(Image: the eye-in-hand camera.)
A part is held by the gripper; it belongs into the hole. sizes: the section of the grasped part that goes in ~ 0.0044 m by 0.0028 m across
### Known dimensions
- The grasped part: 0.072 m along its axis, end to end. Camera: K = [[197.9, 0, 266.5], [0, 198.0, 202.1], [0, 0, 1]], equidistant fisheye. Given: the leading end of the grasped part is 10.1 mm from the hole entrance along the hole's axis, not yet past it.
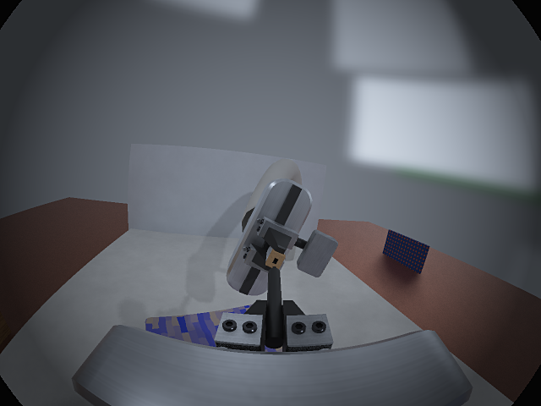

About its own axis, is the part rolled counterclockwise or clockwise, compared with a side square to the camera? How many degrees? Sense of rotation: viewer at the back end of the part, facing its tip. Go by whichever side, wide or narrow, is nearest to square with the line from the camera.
Unclear from this view: somewhere between 39° clockwise and 8° counterclockwise. I'd look again from closer, or from another side.

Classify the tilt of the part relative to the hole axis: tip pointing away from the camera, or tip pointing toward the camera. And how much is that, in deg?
Toward, 9°

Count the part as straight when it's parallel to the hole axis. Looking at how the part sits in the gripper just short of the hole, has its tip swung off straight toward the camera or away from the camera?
Its tip has swung 9° toward the camera.

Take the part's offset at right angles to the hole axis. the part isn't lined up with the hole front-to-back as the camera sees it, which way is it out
back, away from the camera

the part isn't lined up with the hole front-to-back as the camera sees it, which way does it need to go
forward, toward the camera

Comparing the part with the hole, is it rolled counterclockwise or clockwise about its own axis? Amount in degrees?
Hard to tell from this view: probably between 18° clockwise and 29° counterclockwise. A closer look or another angle would help.

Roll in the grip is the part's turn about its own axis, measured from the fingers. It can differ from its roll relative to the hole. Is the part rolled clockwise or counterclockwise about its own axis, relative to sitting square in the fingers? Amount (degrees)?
Can't tell exactly from this view: somewhere between 18° clockwise and 29° counterclockwise. I'd look again from closer, or from another side.

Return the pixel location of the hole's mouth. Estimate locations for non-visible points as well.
[275, 261]

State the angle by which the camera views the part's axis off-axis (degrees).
30°

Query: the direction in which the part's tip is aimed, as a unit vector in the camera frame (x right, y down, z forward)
[0.03, -0.19, 0.98]

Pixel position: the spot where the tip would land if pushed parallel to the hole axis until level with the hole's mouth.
[273, 264]

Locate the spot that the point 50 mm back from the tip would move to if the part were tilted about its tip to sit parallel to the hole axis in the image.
[274, 300]
